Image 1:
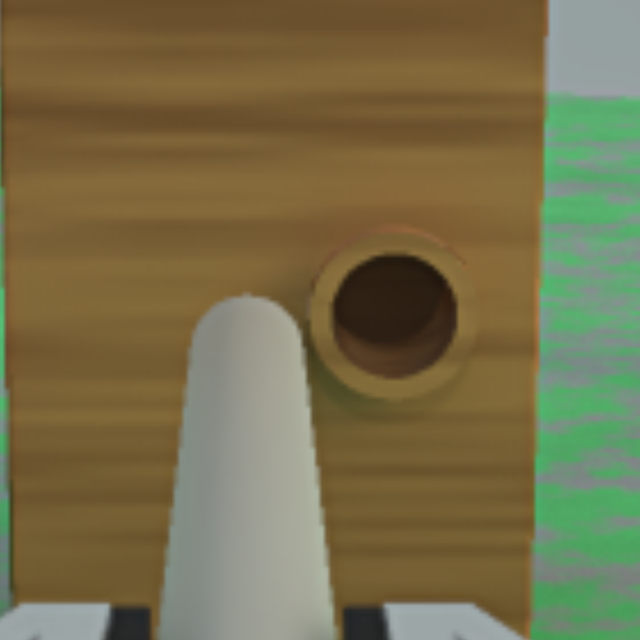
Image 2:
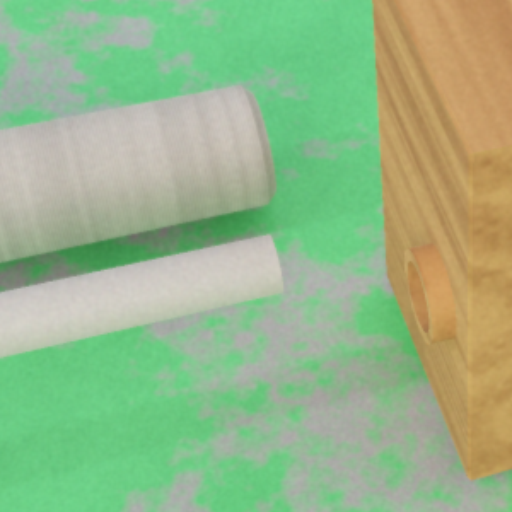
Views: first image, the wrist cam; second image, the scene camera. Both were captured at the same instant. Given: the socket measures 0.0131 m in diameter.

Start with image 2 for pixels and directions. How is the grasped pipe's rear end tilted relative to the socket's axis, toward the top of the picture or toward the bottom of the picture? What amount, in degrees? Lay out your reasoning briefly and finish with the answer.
Tip at (276, 263)
30 mm back along its center line: (98, 303)
If it were straight, that would be at (98, 303)
The difference has a component of 0.0 px toward the top of the picture
At about 5.88 px/mm, that's 0.0 / 5.88 = 0.0 mm
Its rear end leans asin(0.0 / 30) = 0° that way
=> 0°
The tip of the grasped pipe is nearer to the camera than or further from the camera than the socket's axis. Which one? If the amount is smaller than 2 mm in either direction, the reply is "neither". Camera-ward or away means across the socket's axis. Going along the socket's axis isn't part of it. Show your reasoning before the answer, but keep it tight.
Tip at (276, 263), socket at (418, 296)
Gap along the axis ≈ 21.3 mm
Pushed straight in, it lands at (394, 237)
Its miss has a component of 9.9 px further from the camera
Scale that way ≈ 0.99 px/mm
Offset = 9.9 / 0.99 = 10.0 mm
=> further
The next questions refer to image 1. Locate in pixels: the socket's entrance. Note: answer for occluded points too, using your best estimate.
(394, 316)
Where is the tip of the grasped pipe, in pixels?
(246, 351)
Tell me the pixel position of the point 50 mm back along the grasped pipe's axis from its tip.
(246, 471)
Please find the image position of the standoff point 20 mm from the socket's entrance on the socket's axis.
(405, 352)
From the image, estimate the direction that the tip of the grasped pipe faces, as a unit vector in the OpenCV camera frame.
[0.00, -0.24, 0.97]
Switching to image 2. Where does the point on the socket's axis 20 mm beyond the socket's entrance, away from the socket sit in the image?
(304, 323)
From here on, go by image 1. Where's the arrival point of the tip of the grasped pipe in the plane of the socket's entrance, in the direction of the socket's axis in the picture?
(246, 313)
